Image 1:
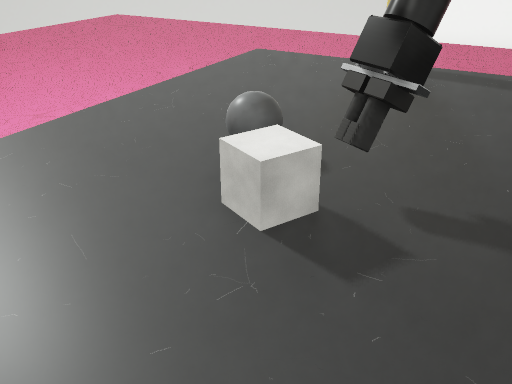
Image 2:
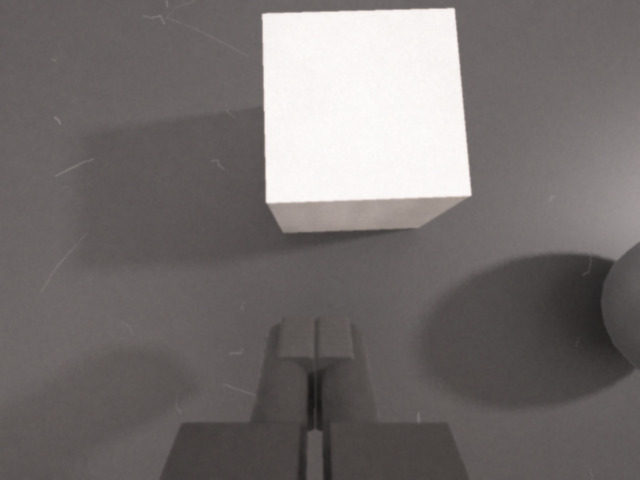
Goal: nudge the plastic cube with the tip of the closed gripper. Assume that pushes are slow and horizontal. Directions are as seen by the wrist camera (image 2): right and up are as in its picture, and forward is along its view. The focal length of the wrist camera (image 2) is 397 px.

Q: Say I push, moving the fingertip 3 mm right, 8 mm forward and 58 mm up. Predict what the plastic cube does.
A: It slides, and turns clockwise by about 10° (seen from above).

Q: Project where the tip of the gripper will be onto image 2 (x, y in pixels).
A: (323, 173)
